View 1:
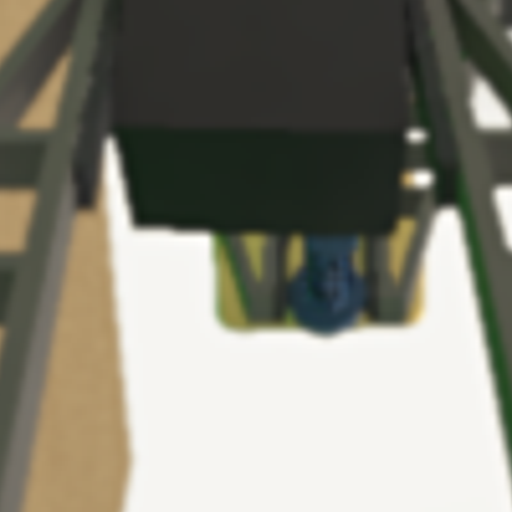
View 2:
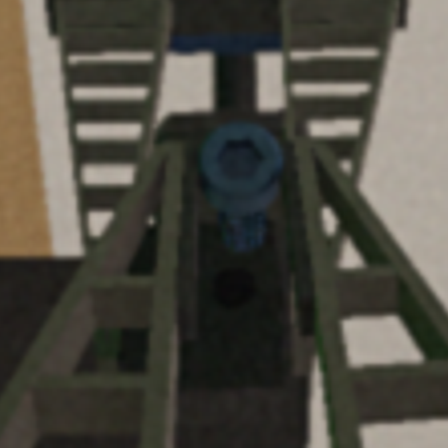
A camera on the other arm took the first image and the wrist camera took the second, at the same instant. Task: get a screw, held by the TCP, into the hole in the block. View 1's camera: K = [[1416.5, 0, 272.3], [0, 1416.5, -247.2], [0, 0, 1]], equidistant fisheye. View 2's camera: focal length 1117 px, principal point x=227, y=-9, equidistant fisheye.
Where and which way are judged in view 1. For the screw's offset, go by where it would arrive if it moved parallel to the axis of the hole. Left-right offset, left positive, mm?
-1.6 mm
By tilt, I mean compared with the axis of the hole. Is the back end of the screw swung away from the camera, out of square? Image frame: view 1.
Yes
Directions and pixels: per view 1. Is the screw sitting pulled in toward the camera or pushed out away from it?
Pushed out away from the camera, 2.2 mm.
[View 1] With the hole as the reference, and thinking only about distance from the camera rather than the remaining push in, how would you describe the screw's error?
Further from the camera than the target
